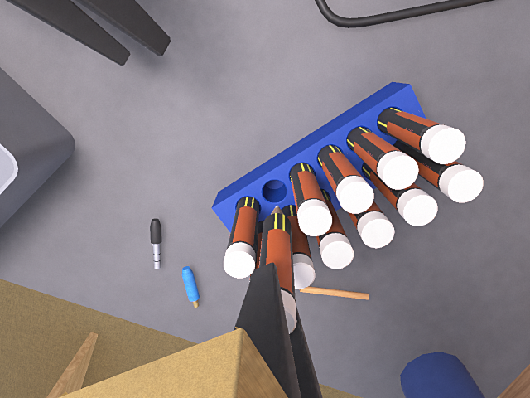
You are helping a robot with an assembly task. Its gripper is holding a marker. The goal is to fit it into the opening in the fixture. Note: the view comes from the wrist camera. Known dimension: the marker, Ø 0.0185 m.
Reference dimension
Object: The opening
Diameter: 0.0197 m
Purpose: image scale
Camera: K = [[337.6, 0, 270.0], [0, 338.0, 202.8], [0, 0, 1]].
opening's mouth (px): [274, 191]
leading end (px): [277, 206]
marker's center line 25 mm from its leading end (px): [277, 221]
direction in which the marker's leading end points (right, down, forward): [0.03, -0.40, 0.92]
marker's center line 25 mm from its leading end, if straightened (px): [278, 220]
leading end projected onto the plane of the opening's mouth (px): [276, 196]

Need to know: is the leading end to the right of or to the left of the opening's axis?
right

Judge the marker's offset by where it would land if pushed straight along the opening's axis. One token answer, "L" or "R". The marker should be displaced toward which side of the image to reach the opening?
L

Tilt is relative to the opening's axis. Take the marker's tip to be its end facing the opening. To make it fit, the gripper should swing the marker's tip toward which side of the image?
Left

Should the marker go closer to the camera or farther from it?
Closer

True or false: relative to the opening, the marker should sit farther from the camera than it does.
False
